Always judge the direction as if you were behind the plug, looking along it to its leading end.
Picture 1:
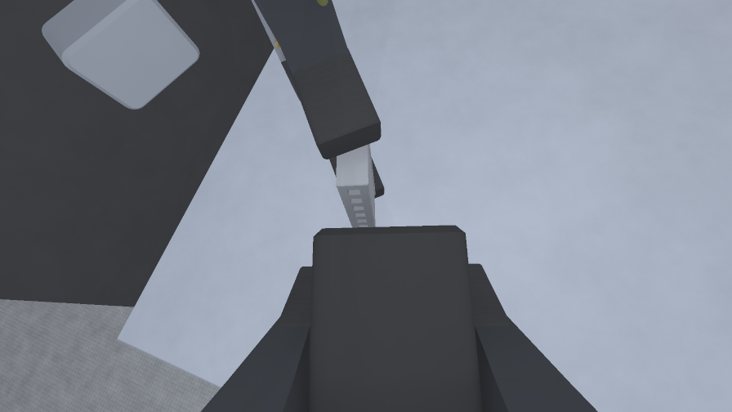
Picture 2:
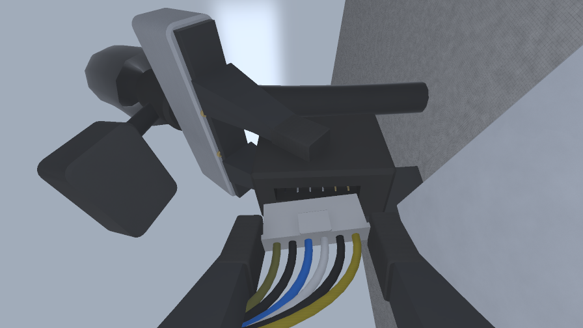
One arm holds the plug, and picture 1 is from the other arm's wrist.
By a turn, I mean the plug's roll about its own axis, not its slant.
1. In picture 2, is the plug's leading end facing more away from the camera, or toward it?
Away
